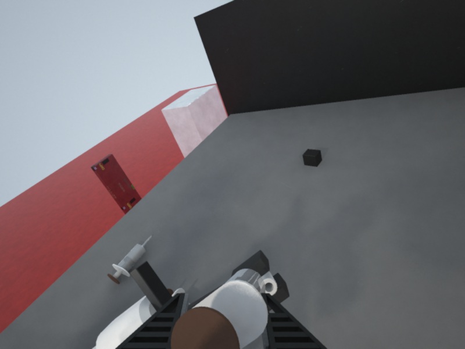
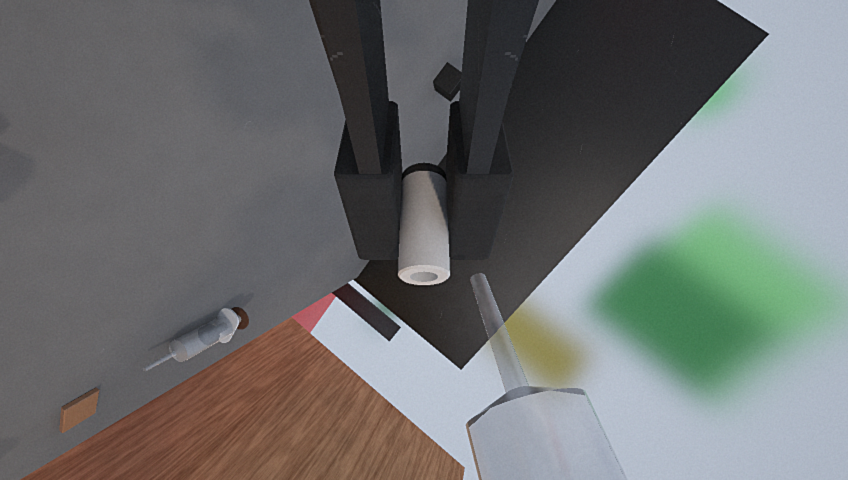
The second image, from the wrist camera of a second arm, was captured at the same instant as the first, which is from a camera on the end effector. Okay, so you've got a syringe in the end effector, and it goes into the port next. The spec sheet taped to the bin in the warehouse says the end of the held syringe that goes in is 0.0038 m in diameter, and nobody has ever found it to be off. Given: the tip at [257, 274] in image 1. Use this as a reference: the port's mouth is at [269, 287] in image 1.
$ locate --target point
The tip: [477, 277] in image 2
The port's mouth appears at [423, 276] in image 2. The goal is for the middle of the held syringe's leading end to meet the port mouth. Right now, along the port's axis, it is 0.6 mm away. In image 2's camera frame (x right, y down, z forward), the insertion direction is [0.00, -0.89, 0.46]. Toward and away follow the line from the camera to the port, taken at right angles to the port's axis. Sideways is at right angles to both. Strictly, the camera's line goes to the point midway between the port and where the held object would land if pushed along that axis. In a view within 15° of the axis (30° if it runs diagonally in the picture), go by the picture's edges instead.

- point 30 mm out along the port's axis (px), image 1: [278, 307]
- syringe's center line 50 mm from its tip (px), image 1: [234, 305]
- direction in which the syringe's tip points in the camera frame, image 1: [0.30, 0.12, 0.95]
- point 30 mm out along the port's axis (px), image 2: [423, 453]
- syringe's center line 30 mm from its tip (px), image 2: [540, 453]
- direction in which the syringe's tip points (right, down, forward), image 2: [-0.19, -0.74, 0.64]
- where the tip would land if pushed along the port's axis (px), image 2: [477, 274]
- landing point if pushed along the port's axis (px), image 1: [256, 274]

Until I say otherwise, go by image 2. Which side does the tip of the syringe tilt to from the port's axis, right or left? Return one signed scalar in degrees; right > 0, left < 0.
-12

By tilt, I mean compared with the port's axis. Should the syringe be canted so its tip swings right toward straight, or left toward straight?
Right

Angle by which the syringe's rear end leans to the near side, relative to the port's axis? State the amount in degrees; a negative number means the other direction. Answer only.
13

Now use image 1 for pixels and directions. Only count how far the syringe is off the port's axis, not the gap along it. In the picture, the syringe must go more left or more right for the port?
More right

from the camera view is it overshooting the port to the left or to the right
to the left
